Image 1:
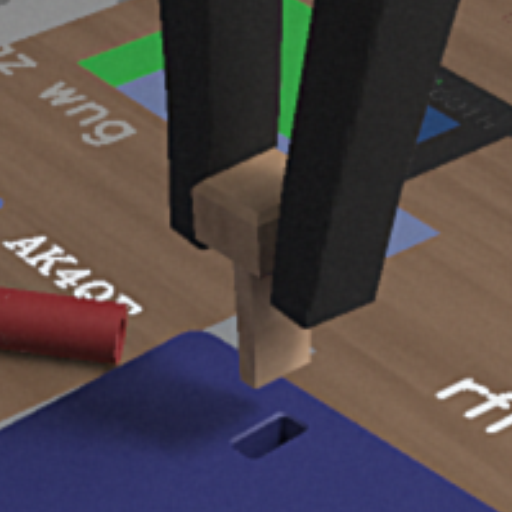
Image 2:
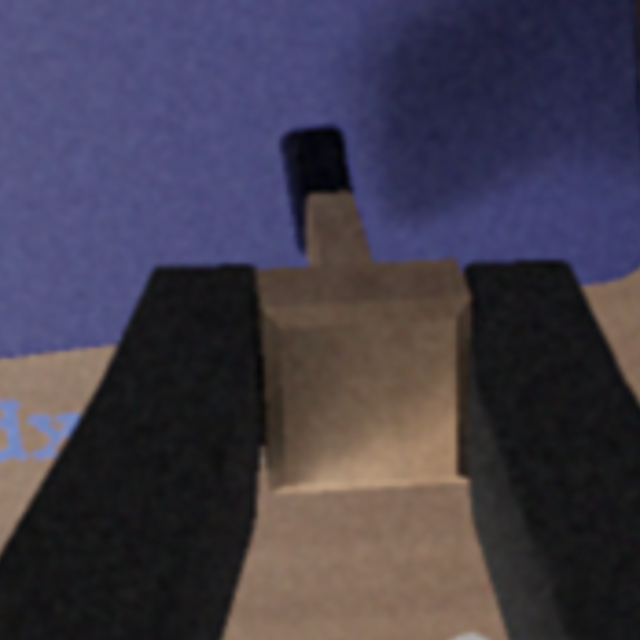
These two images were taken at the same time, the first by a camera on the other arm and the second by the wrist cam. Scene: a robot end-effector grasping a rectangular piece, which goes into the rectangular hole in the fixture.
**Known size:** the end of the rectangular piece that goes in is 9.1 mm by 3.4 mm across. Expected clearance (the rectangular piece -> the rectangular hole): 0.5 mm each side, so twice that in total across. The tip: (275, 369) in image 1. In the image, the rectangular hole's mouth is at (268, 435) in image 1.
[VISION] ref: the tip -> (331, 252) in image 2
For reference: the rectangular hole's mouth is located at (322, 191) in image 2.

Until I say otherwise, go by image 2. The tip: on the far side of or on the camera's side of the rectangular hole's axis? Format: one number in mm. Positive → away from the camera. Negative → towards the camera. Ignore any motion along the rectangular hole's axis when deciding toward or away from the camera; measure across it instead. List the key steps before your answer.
Image 2: tip at (331, 252), rectangular hole at (322, 191)
Image 1: tip at (275, 369), rectangular hole at (268, 435)
Let g be the gap along the axis, d the offset away from image 2's camera, and s the offset to the right in image 2
s ≈ 0.8 mm
In image 2 it looks 4.4 mm out along the axis: 0.41 g + 0.91 d - 0.01 s = 4.4
In image 1 it looks 8.1 mm out along the axis: 0.8 g + 0.37 d + 0.46 s = 8.1
Solving: g = 9.4 mm, d = 0.6 mm
Answer: 0.6
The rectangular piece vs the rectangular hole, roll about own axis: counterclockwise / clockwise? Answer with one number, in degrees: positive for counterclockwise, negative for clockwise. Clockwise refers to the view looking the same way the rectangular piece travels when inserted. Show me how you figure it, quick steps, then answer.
Across its tip, its midline runs from (307, 254) to (355, 251)
Matched to the rectangular hole, that would run from (308, 256) to (355, 248)
So it's rolled about 7° clockwise
Answer: -7
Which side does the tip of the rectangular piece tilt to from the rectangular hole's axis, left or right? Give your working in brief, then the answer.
Tip at (331, 252)
20 mm back along its center line: (360, 364)
If it were straight, that would be at (328, 387)
The difference has a component of 30.8 px right
At about 15.69 px/mm, that's 30.8 / 15.69 = 2.0 mm
Its tail end leans asin(2.0 / 20) = 6° that way, so its tip points left
Answer: Left
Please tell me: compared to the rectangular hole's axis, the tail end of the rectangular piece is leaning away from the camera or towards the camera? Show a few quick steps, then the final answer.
Tip at (331, 252)
20 mm back along its center line: (360, 364)
If it were straight, that would be at (328, 387)
The difference has a component of 22.3 px towards the camera
At about 13.69 px/mm, that's 22.3 / 13.69 = 1.6 mm
Its tail end leans asin(1.6 / 20) = 5° that way, so its tip points away from the camera
Answer: Towards
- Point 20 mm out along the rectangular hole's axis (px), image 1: (282, 301)
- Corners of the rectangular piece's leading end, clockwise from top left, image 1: (238, 378), (295, 350), (312, 361), (255, 389)
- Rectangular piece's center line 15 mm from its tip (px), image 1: (270, 263)
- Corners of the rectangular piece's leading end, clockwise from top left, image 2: (306, 194), (354, 192), (356, 309), (309, 312)
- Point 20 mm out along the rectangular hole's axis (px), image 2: (318, 311)
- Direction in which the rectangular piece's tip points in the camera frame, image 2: [-0.10, -0.42, 0.90]
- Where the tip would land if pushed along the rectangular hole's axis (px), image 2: (332, 199)
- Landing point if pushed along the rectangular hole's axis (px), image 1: (269, 430)
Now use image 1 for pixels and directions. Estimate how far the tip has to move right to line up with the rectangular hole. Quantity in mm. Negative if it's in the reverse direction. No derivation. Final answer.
0.0
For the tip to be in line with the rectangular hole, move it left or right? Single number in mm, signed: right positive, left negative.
0.0
